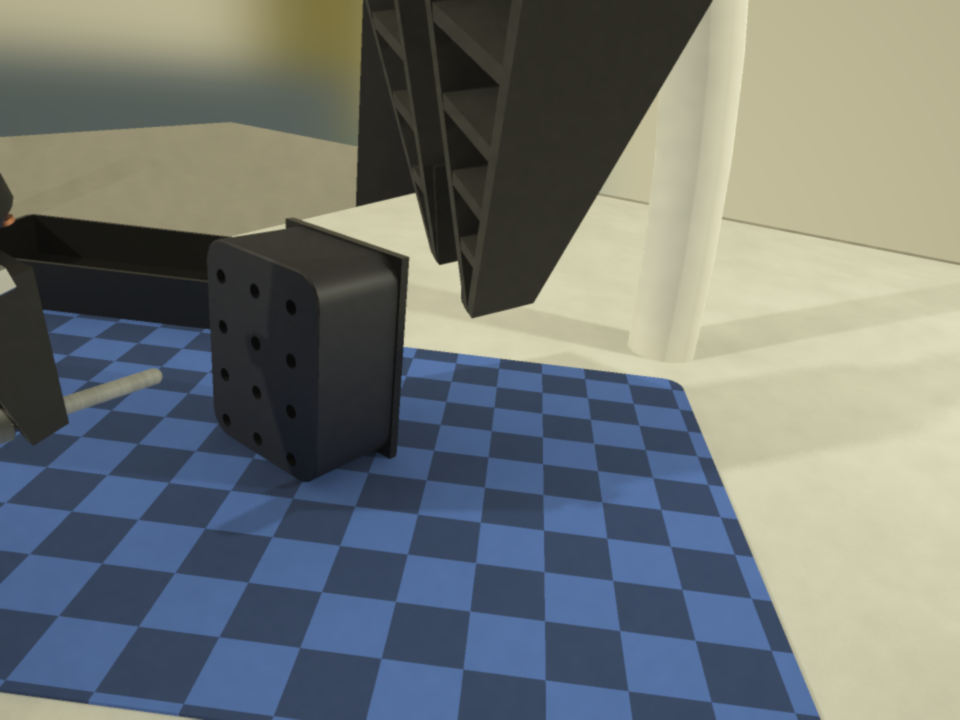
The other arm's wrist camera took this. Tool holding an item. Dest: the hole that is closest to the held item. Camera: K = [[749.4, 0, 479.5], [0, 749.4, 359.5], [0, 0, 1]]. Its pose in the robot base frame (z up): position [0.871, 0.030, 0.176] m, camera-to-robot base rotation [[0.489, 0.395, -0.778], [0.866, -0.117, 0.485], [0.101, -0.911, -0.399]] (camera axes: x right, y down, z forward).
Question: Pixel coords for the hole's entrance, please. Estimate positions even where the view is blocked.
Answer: (255, 343)
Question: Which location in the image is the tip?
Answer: (160, 374)
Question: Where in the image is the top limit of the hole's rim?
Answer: (253, 336)
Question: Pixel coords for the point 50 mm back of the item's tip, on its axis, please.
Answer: (13, 422)
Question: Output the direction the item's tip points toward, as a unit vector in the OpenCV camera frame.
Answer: [0.59, -0.28, 0.76]
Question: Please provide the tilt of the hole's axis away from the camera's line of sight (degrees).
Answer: 57 deg
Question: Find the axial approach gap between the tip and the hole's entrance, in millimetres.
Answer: 41.1 mm
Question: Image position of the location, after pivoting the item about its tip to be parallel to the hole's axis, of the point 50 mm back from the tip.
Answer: (9, 417)
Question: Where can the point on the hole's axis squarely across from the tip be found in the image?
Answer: (159, 370)
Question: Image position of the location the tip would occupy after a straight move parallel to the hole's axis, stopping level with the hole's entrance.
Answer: (257, 346)
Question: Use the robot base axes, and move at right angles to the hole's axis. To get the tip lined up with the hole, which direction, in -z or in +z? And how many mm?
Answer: +z, 1.0 mm
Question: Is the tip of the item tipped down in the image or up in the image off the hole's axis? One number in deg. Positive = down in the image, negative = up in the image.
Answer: -2
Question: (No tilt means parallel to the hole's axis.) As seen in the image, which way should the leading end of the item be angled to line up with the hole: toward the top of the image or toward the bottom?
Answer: bottom
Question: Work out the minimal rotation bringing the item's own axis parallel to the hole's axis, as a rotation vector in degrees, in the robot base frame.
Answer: [-1, 0, -2]
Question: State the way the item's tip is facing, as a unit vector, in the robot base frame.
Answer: [-0.41, 0.91, 0.02]
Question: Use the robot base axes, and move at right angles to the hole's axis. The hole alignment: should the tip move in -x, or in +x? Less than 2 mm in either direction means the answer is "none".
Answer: none
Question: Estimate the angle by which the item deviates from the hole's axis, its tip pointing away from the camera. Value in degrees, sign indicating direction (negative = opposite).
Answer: 2
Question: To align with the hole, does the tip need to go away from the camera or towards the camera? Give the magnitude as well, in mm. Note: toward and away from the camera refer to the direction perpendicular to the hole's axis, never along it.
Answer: Away, 0.4 mm
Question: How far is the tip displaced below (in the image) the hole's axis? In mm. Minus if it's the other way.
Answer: 1.3
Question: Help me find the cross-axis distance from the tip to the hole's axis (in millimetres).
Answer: 1.4 mm
